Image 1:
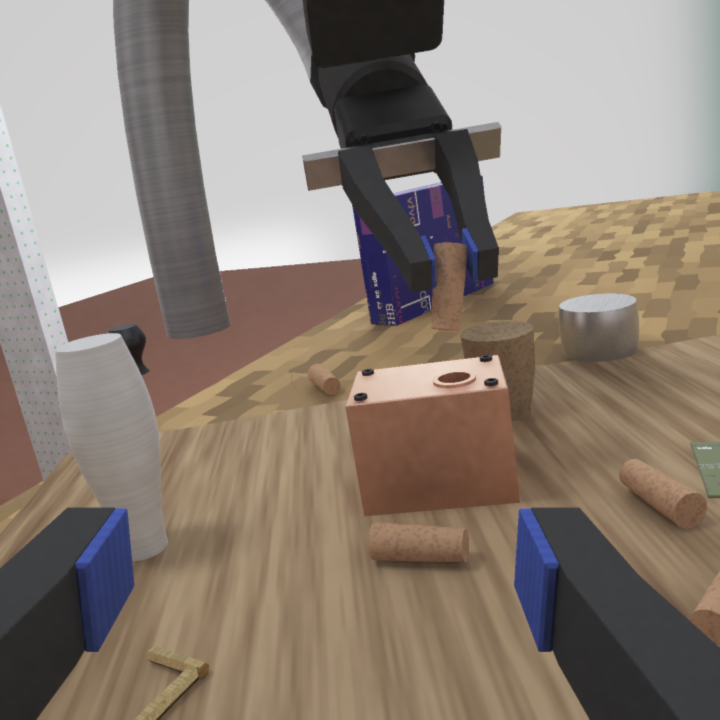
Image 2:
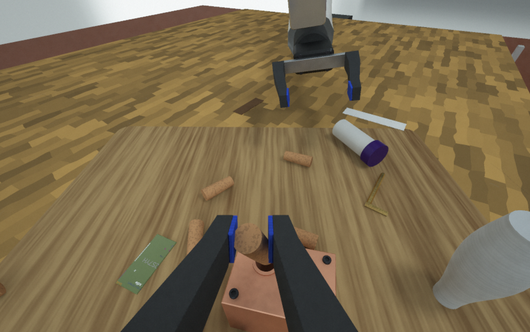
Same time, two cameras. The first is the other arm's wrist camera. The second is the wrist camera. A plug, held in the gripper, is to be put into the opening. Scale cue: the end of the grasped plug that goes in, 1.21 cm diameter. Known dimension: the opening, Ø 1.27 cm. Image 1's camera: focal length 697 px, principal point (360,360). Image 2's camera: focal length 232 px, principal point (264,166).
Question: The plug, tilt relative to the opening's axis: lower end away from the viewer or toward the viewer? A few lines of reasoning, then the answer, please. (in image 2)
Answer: Lower end at (265,254)
30 mm back along its center line: (248,239)
If it were straight, that would be at (265,221)
The difference has a component of 15.6 px toward the viewer
At about 2.02 px/mm, that's 15.6 / 2.02 = 7.7 mm
Its upper end leans asin(7.7 / 30) = 15° that way, so its lower end points away from the viewer
=> Away
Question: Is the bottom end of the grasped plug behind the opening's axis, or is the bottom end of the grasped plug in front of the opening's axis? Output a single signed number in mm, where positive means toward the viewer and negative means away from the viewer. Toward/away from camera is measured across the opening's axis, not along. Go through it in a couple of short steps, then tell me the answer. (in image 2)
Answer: Image 2: lower end at (265,254), opening at (266,261)
Image 1: lower end at (445,329), opening at (454,377)
Let g be the gap along the axis, d the offset away from image 2's camera, and s the offset to the right in image 2
s ≈ 0.0 mm
In image 2 it looks 3.4 mm out along the axis: 0.43 g + 0.9 d = 3.4
In image 1 it looks 18.5 mm out along the axis: 0.95 g - 0.31 d - 0.06 s = 18.5
Solving: g = 17.9 mm, d = -4.8 mm
=> 4.8
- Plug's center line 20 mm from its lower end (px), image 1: (448,277)
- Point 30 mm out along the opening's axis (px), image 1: (444,301)
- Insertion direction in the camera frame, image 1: [0.16, 0.95, 0.28]
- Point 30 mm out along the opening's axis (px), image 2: (265,233)
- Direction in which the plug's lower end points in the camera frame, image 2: [0.25, 0.52, 0.82]
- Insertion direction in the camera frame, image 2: [0.01, 0.74, 0.67]
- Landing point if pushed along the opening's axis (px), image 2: (266,269)
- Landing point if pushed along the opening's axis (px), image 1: (451,373)
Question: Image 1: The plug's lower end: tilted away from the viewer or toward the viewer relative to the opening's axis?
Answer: Toward
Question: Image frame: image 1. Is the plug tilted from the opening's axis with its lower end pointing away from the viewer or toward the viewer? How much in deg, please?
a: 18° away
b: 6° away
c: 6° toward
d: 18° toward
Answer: d
